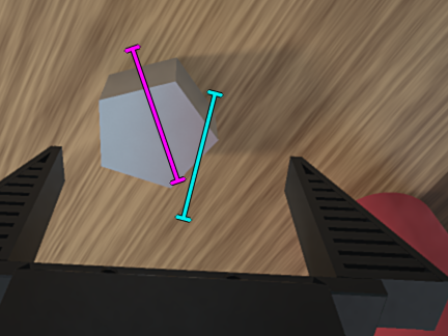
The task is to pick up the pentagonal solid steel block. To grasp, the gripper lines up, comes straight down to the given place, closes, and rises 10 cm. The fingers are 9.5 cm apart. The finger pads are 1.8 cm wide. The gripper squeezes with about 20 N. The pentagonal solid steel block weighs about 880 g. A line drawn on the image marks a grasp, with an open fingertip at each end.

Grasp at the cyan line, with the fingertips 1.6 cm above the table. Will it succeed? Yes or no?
No
